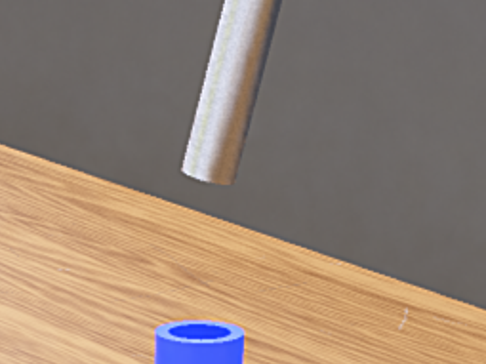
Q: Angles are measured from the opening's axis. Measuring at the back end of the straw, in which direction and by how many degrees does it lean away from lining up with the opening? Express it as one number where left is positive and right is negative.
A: -12.9°
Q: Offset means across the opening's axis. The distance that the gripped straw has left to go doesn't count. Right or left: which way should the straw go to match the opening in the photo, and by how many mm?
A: Left, 1.1 mm
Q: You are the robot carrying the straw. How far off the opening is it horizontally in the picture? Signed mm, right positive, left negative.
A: +1.1 mm
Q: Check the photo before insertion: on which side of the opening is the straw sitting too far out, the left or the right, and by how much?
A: The right, 1.1 mm
